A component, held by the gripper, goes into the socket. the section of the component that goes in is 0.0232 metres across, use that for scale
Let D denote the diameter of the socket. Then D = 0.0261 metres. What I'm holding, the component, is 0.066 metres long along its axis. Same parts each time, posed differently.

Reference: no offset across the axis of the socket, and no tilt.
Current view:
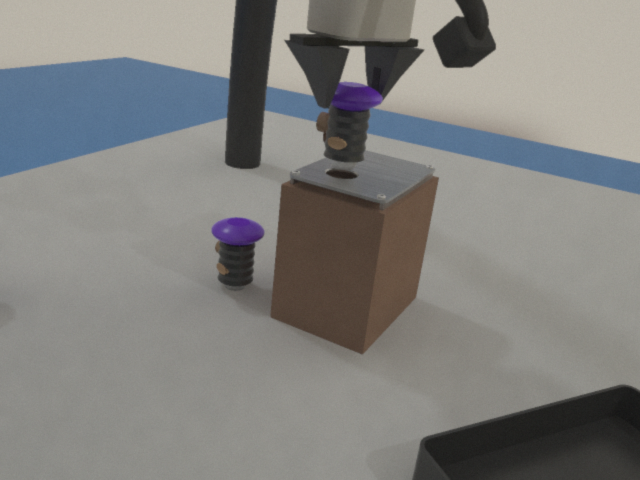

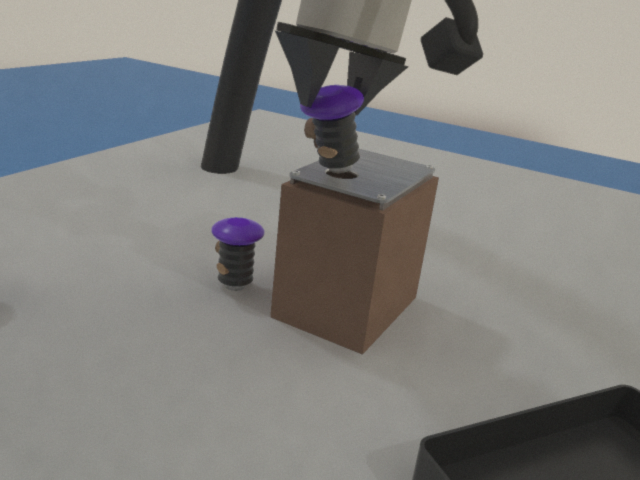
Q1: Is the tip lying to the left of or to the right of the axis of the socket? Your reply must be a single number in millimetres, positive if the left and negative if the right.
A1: 1.6
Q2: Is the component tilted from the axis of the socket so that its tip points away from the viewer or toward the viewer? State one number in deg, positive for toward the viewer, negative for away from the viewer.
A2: -13
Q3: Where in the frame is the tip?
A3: [340, 167]

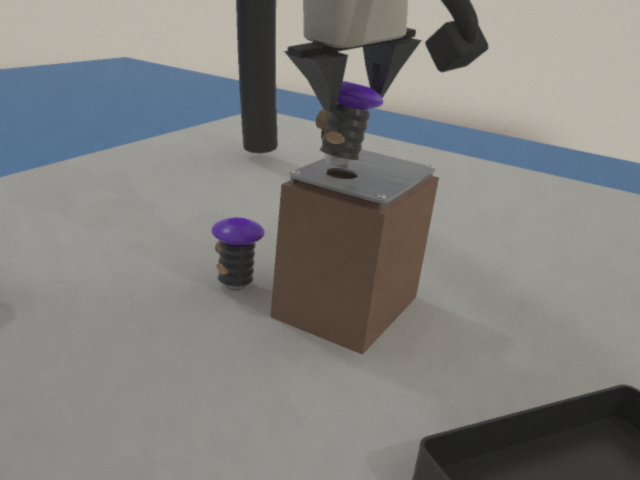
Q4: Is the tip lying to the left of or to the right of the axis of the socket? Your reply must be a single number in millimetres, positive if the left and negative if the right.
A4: 5.0
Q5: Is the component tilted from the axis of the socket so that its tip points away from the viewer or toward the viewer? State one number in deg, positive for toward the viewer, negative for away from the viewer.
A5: 8
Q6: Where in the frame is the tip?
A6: [336, 164]

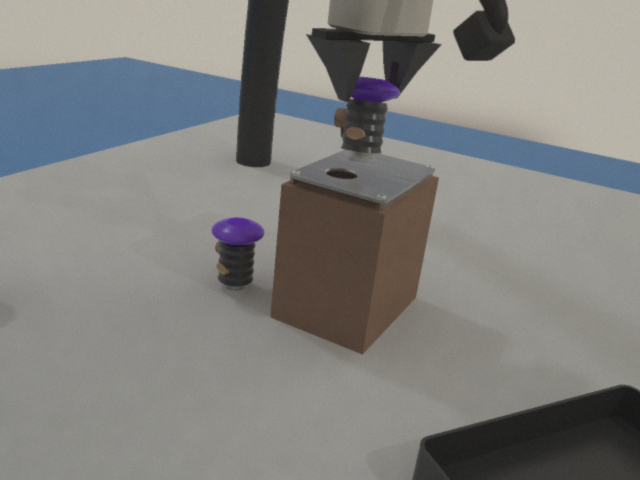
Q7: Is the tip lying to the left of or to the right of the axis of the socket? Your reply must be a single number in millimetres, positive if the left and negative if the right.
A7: -13.1
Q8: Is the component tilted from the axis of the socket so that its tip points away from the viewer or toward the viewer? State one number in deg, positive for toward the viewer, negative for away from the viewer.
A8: 10
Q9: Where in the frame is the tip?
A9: [359, 161]

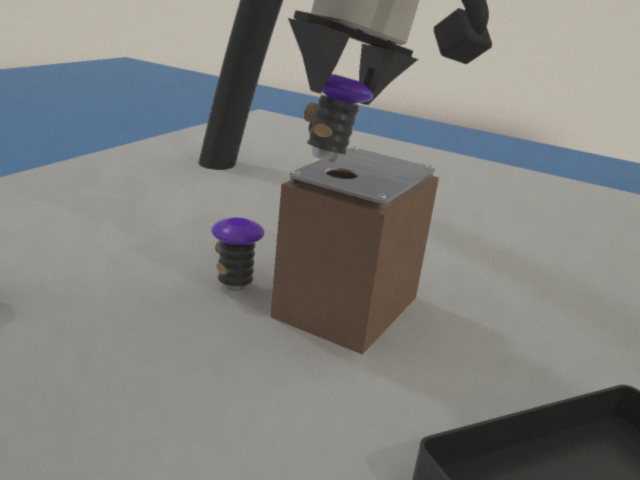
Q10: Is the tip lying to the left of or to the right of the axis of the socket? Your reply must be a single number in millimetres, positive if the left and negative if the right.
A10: 16.0
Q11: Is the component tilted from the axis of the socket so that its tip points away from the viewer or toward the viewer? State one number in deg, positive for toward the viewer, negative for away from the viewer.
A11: 9
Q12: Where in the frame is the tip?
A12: [323, 158]

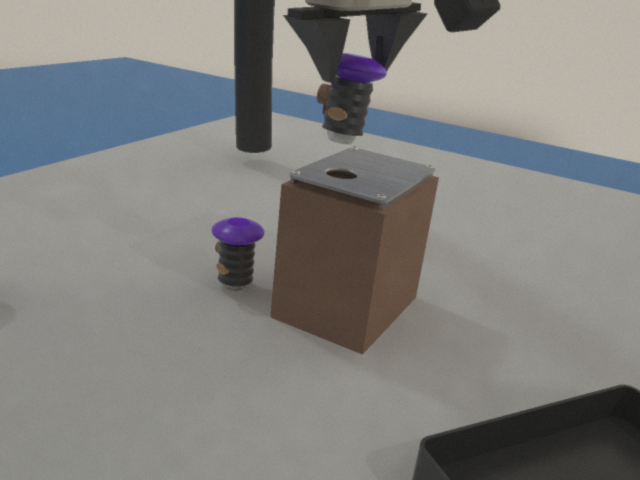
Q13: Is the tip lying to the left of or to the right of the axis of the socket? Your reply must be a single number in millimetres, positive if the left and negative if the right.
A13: 4.4
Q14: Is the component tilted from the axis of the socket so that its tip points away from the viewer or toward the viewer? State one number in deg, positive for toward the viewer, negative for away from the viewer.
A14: 4
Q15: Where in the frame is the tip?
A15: [340, 141]

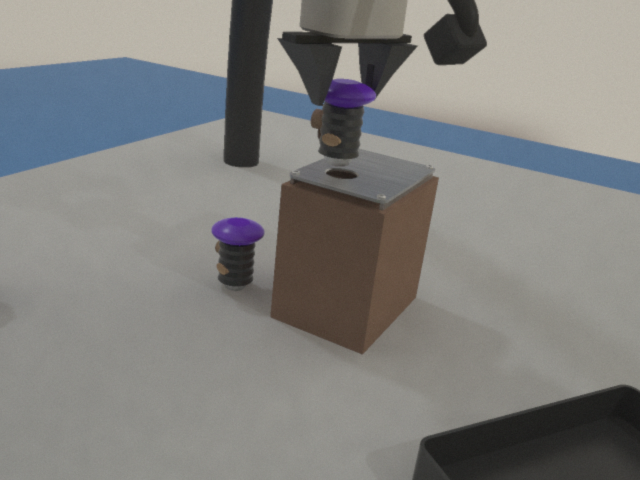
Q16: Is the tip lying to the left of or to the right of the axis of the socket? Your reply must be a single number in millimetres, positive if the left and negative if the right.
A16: 4.6
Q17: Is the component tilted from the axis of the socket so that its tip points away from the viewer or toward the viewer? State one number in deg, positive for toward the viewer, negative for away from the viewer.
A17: -1
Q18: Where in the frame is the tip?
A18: [337, 163]

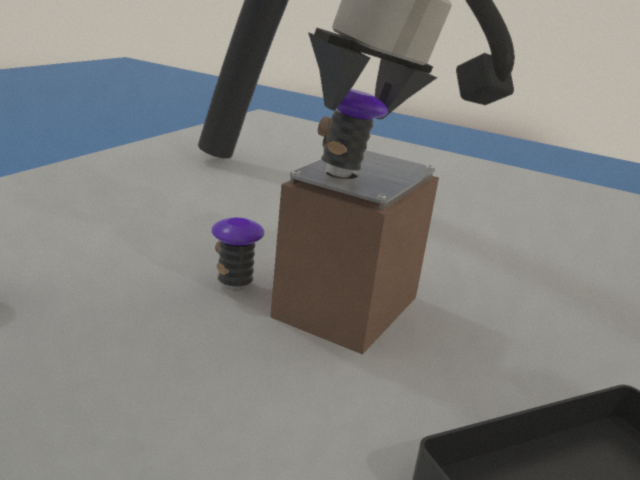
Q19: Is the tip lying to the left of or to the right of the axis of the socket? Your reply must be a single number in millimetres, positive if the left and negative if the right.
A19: 2.9
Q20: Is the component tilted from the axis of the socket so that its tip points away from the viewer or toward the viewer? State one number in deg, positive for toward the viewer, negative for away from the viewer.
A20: 4
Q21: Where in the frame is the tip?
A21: [338, 173]
